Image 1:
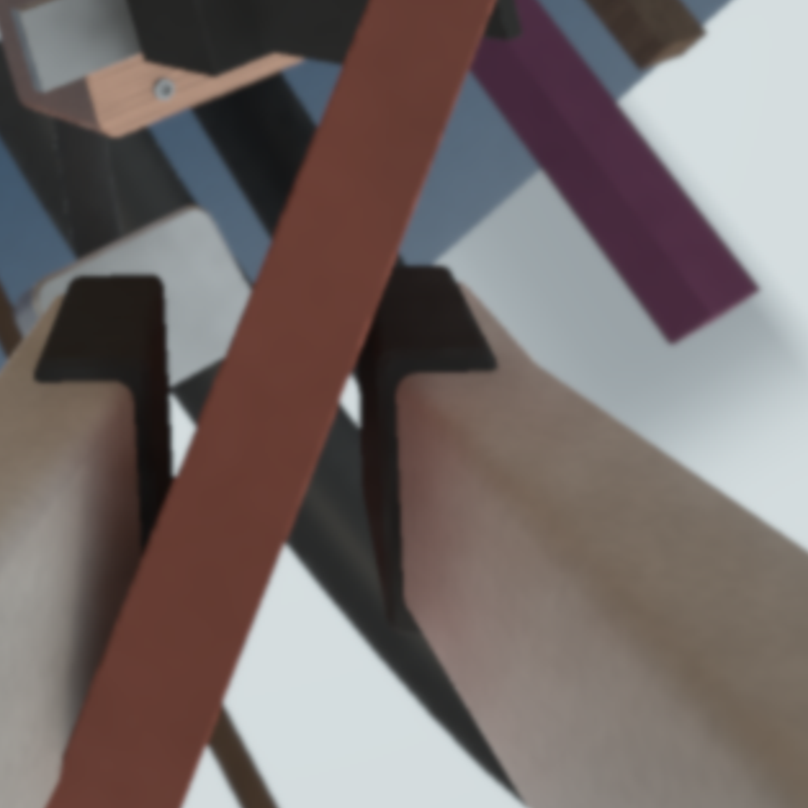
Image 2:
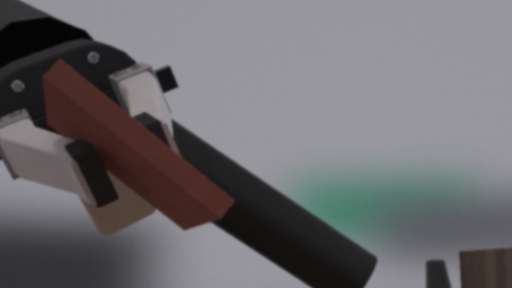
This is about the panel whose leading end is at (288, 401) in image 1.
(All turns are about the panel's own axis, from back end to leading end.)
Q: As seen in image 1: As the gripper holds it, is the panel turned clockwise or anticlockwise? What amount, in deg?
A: Clockwise, 25.0°
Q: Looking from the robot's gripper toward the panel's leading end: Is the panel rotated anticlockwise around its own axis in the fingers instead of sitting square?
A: No
